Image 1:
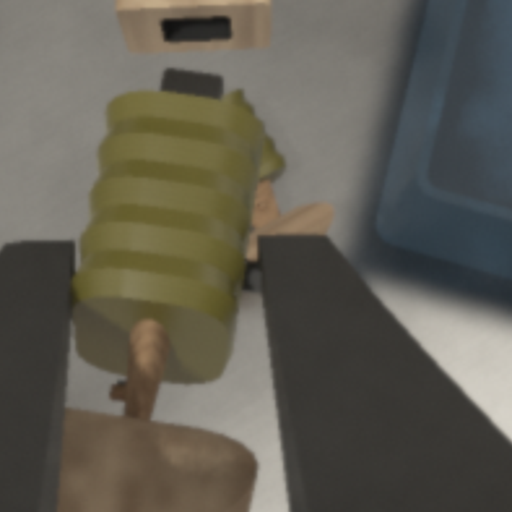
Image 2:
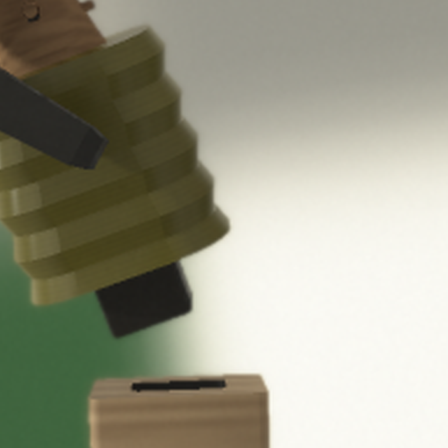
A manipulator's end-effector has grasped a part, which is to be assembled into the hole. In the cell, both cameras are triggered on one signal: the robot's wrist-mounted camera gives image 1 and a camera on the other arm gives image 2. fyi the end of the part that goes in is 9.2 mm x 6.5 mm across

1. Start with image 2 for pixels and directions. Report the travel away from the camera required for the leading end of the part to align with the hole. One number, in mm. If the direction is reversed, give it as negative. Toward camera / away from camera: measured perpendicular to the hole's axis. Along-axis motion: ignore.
+0.6
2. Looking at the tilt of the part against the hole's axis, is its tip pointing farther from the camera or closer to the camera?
Farther
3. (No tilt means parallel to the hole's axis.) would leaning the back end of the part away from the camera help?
yes
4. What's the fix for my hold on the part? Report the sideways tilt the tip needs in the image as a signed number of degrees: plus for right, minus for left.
-18.3°
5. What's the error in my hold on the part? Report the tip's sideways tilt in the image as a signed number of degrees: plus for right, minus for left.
18.3°
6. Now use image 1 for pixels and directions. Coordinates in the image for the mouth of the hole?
(196, 29)
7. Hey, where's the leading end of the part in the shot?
(192, 92)
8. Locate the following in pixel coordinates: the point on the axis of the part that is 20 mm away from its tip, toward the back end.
(163, 261)
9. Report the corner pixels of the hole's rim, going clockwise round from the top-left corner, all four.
(158, 18), (230, 15), (232, 40), (164, 43)
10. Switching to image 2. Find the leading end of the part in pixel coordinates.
(154, 318)
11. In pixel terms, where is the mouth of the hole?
(178, 385)
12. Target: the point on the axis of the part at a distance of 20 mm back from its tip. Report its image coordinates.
(86, 143)
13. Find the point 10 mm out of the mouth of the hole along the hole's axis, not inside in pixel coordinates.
(175, 293)
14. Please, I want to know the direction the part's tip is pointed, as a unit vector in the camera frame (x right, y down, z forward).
[0.34, 0.88, 0.32]
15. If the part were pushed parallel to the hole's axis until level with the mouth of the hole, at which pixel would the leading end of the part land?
(157, 386)
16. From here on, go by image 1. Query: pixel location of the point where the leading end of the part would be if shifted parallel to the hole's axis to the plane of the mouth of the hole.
(190, 24)
